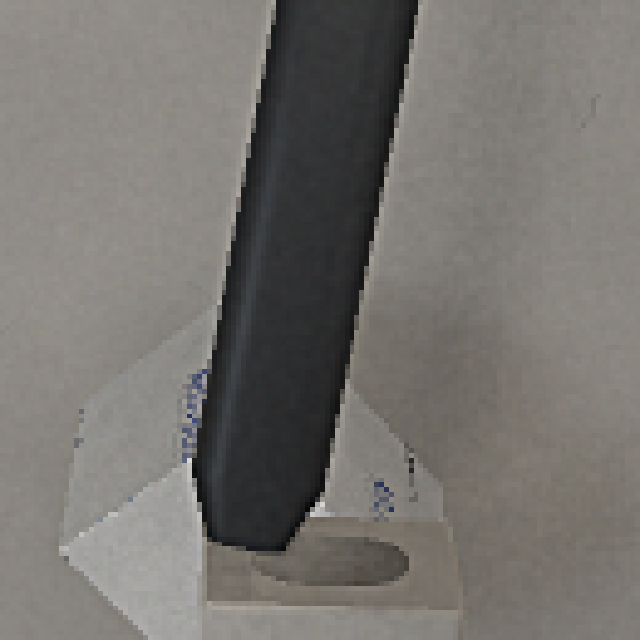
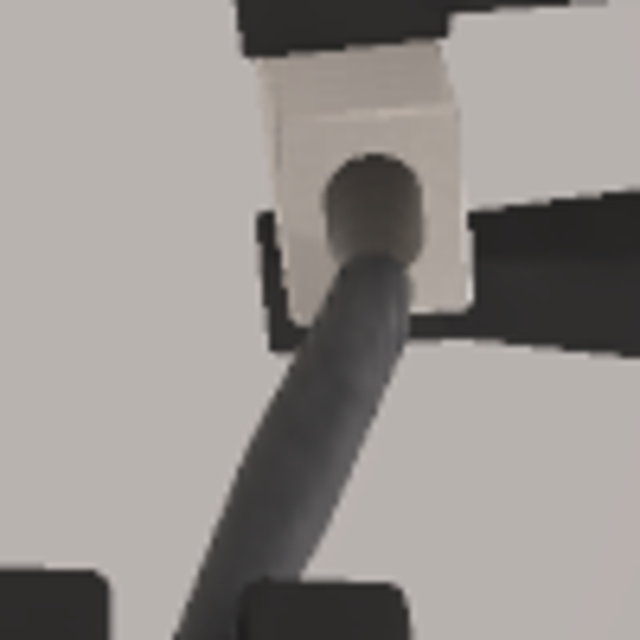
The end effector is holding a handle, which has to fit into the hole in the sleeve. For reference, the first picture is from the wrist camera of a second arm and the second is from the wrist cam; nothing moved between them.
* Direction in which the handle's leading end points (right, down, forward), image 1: [-0.16, 0.96, 0.24]
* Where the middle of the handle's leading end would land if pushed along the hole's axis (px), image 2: (378, 285)
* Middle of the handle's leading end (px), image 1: (244, 543)
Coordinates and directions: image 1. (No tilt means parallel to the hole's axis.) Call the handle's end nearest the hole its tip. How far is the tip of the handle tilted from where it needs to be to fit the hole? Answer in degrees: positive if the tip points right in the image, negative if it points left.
-8°
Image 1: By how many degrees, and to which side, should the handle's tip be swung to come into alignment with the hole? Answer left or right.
8 degrees, right
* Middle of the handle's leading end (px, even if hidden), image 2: (379, 290)
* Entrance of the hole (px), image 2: (374, 217)
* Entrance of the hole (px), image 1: (329, 560)
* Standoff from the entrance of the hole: 0.9 mm
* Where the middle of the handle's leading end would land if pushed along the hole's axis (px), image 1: (244, 556)
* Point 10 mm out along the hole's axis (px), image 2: (387, 277)
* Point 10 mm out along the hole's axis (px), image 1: (338, 407)
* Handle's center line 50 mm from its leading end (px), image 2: (256, 554)
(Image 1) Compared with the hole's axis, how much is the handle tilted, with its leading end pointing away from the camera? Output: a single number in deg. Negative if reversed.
-12
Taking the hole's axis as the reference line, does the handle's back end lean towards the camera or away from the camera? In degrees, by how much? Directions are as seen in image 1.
Away, 12 degrees
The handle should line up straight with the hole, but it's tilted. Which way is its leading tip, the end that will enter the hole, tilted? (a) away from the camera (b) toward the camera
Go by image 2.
a
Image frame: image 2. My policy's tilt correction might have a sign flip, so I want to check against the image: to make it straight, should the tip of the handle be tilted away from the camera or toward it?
The tip should be tilted toward the camera.
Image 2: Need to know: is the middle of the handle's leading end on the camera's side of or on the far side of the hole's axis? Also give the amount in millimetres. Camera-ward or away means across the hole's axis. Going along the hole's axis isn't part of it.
Far side, 5.1 mm
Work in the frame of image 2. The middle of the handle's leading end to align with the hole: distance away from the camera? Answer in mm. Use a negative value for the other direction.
-5.1
